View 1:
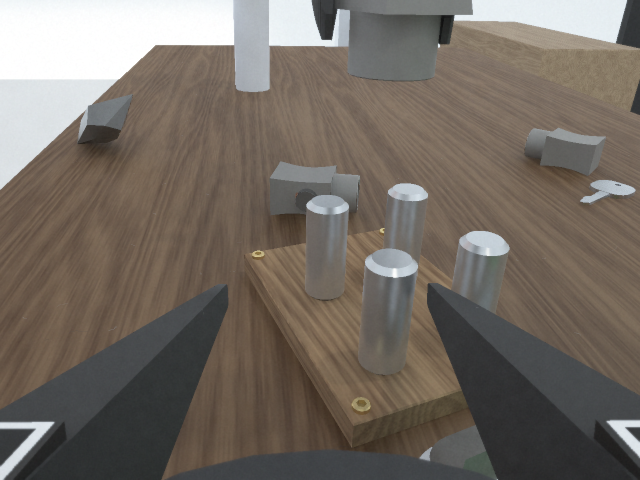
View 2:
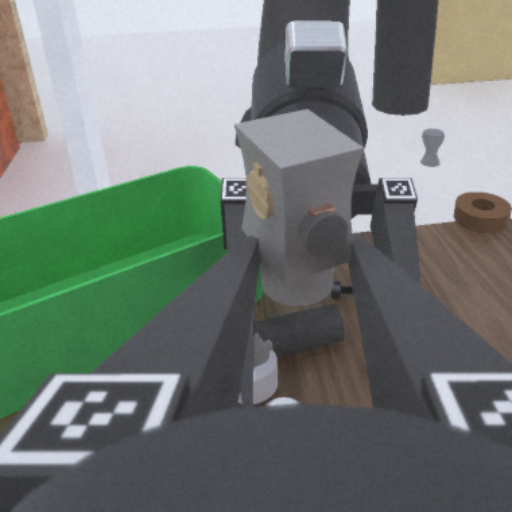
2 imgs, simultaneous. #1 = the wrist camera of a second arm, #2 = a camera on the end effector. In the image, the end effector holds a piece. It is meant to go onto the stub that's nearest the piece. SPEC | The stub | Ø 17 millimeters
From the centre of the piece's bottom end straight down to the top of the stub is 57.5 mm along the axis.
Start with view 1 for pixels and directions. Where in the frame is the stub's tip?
(391, 258)

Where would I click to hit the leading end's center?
(390, 74)

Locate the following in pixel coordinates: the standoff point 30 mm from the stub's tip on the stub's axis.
(401, 169)

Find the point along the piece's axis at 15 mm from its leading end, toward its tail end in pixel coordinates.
(395, 13)

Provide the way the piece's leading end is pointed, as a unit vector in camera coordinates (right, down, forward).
[-0.03, 0.90, 0.43]

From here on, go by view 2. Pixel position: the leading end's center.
(297, 282)

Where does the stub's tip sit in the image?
(283, 411)

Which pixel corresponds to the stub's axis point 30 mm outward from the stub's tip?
(281, 351)

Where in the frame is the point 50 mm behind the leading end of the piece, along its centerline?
(295, 141)

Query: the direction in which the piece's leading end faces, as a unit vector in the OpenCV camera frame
[0.01, 0.87, 0.50]

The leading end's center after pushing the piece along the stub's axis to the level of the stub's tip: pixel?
(299, 405)

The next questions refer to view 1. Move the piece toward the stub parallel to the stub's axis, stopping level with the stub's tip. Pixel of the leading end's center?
(374, 261)

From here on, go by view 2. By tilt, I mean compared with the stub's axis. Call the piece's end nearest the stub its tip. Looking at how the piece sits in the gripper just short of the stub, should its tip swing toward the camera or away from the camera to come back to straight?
Its tip should swing 2° toward the camera.

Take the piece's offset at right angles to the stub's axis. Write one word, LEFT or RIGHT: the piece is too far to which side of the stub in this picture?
RIGHT

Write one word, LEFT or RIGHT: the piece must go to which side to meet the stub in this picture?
LEFT

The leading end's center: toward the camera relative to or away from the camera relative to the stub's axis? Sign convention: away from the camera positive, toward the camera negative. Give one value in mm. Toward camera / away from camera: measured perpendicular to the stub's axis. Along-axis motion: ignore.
+2.7

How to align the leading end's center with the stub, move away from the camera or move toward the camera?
toward
